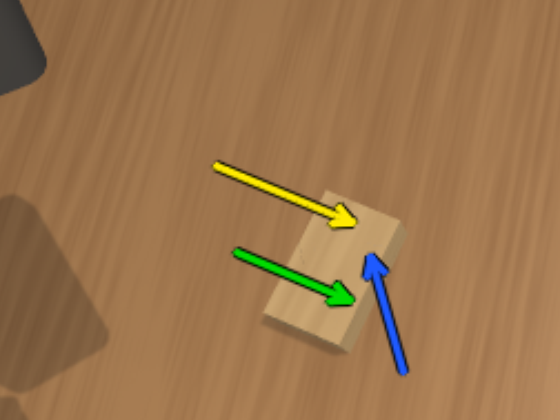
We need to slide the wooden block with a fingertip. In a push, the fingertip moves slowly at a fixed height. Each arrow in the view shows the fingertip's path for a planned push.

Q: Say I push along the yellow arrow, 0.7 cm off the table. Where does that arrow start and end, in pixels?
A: From (216, 166) to (352, 222)

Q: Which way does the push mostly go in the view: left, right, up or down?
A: right

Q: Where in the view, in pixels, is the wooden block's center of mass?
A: (337, 271)

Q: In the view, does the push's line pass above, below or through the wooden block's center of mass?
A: Above it

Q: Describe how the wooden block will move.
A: It slides, and turns clockwise by about 30° (seen from above).
